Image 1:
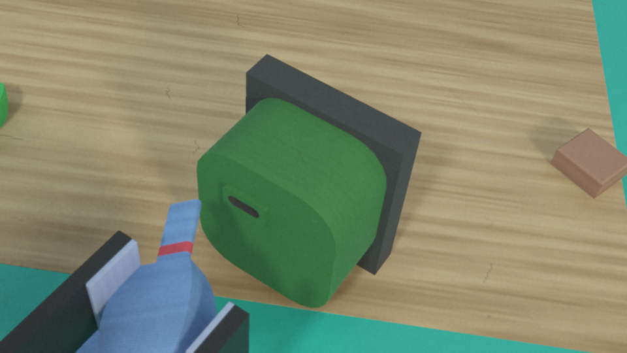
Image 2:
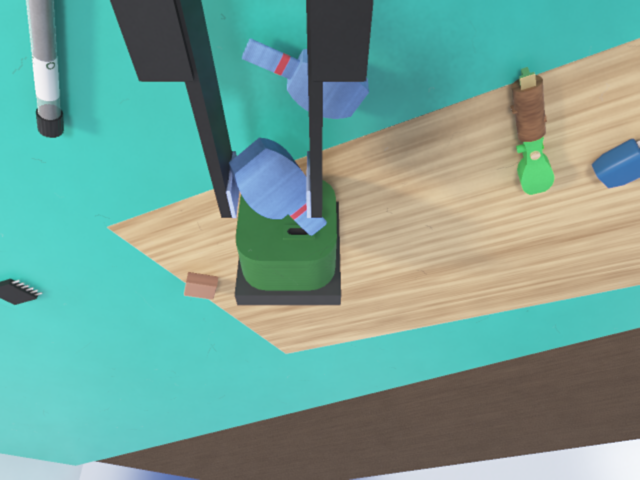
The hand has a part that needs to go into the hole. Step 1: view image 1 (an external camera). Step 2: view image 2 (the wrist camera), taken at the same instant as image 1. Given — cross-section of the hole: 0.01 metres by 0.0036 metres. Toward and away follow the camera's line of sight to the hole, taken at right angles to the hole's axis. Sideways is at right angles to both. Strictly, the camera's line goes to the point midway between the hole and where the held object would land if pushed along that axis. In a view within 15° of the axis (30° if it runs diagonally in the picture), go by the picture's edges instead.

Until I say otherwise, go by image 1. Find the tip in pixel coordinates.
x=185, y=204

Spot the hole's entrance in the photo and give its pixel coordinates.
x=243, y=206

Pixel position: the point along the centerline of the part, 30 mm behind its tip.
x=161, y=310

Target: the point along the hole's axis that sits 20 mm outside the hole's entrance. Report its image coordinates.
x=193, y=259

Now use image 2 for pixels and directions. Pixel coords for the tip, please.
x=318, y=228

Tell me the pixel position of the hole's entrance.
x=298, y=231

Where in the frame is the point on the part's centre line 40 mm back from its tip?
x=260, y=169

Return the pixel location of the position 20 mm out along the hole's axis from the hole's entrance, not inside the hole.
x=296, y=201

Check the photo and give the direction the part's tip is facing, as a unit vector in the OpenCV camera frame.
[0.49, 0.49, 0.72]

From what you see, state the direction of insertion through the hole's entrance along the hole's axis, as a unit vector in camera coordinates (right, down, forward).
[0.00, 0.58, 0.82]

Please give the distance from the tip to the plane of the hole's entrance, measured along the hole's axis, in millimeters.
12.3 mm

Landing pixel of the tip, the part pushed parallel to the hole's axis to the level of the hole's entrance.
x=318, y=245

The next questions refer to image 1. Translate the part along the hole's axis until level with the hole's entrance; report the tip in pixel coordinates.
x=217, y=173

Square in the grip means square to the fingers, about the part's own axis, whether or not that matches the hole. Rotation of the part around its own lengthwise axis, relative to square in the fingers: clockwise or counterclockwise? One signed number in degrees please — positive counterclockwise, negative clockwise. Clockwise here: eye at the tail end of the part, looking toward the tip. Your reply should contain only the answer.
26

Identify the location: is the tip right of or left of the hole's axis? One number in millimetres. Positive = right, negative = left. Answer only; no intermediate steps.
-10.8

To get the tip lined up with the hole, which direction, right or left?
right

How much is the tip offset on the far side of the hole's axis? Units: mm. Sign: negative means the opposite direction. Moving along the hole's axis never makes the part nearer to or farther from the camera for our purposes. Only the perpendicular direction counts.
-2.9

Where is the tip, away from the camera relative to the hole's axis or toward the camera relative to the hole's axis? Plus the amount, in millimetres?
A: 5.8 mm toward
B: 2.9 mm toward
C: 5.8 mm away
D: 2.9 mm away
B

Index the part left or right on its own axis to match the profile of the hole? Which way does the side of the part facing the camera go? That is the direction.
right

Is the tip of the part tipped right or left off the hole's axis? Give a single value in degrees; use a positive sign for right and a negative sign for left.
-26

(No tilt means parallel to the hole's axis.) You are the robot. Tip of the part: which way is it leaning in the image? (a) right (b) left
b
